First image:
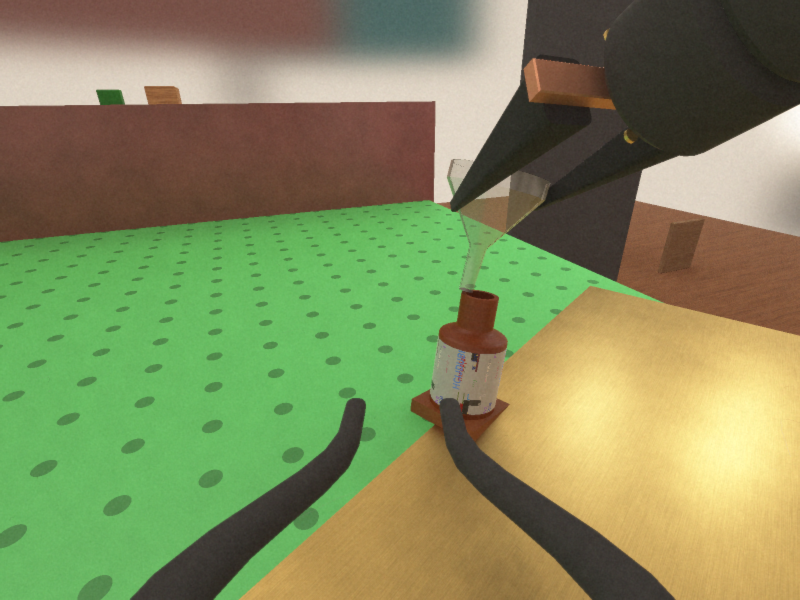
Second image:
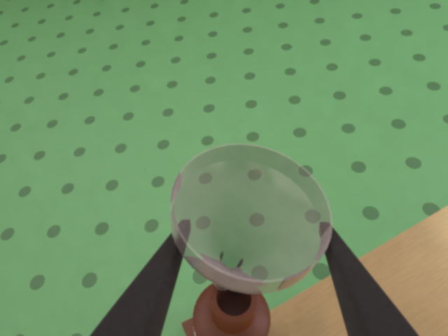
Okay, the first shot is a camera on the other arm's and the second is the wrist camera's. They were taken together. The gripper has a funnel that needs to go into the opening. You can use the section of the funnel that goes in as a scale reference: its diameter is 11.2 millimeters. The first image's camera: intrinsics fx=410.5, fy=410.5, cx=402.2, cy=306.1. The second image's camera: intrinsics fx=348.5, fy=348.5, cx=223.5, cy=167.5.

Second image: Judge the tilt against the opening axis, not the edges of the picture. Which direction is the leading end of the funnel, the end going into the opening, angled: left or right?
left
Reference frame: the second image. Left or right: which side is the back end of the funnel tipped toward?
Right
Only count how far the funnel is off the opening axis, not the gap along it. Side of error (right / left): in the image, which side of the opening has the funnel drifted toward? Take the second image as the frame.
Left
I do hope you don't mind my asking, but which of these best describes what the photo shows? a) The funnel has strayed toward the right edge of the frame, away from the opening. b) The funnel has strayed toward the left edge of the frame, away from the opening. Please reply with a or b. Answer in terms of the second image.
b
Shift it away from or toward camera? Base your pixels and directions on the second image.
Toward
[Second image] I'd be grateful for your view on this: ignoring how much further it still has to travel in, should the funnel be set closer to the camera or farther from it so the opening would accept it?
closer
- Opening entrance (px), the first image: [480, 294]
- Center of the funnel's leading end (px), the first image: [465, 290]
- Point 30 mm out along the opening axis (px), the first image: [488, 248]
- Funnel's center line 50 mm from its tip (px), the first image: [487, 213]
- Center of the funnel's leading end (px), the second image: [222, 282]
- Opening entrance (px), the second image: [233, 297]
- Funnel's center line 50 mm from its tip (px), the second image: [240, 235]
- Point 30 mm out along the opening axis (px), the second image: [236, 273]
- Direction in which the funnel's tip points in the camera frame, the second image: [-0.16, 0.64, 0.75]
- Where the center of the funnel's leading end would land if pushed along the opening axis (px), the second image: [222, 282]
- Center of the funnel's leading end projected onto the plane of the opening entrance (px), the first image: [465, 291]
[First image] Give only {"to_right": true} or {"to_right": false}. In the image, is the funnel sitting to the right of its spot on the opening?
{"to_right": false}
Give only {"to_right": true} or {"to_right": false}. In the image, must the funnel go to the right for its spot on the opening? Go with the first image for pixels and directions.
{"to_right": true}
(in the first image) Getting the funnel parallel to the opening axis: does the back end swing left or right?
Left
